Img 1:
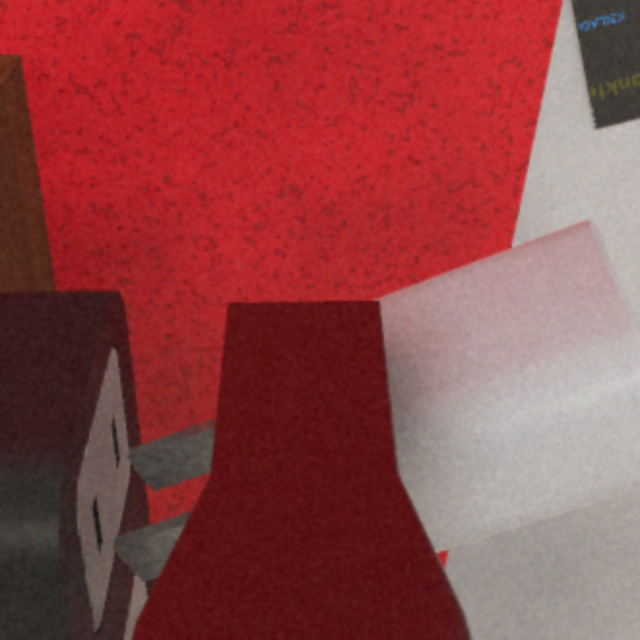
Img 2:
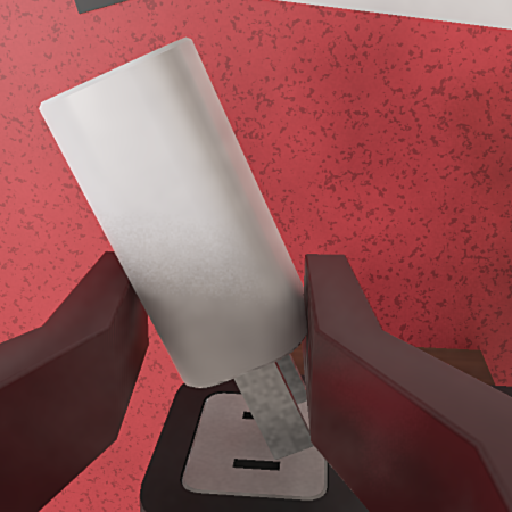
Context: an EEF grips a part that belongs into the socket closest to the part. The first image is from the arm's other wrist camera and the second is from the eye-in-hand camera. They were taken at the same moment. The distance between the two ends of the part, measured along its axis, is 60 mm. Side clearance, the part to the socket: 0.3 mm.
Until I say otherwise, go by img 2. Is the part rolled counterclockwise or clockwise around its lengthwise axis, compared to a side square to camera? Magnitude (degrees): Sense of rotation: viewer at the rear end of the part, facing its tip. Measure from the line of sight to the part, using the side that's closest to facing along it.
Clockwise, 13 degrees
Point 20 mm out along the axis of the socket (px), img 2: (261,324)
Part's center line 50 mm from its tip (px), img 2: (152,135)
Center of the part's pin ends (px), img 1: (133,514)
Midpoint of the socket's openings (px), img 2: (260,439)
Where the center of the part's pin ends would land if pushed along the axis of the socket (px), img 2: (293,440)
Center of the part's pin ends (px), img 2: (294,427)
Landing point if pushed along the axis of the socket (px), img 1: (112,514)
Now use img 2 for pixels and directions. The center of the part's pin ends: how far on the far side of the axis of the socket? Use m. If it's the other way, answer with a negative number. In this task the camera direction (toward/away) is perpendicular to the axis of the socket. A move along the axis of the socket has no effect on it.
0.0000
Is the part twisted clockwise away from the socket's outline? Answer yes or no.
No
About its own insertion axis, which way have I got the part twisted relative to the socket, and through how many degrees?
Counterclockwise, through 5 degrees.
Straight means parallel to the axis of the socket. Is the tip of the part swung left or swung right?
It's swung right.
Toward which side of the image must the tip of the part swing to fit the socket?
Left
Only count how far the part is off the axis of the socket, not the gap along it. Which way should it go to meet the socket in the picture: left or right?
Left
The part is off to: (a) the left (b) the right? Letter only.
b
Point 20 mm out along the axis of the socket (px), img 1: (285,479)
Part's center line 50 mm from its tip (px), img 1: (549,369)
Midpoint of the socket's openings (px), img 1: (107,481)
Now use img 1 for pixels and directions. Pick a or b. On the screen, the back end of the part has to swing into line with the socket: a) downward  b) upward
a
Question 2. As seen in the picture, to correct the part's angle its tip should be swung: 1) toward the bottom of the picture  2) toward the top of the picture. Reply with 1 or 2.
2
